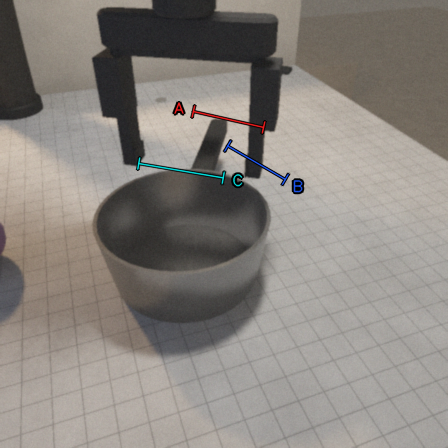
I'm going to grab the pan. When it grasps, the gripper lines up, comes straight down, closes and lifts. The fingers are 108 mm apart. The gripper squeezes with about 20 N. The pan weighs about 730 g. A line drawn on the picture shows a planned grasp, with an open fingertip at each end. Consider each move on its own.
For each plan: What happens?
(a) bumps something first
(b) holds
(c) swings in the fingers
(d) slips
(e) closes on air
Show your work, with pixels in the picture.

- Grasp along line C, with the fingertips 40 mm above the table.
Open fingertips: [138, 163] and [223, 177]
Way in: clear.
The fingers overlap it by 25 mm from their tips.
Width at the pads: 32 mm
Once gripped, the pads press on it about 15° from head-on.
Weight: about 730 g
Center of mass: [187, 243], 108 mm horizontally from the middle of where it's gripped
That's more twist than the pads can resist.
Answer: c

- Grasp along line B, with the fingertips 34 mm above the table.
Open fingertips: [227, 145] and [285, 179]
Way in: a finger hits the pan at [225, 119].
Answer: a
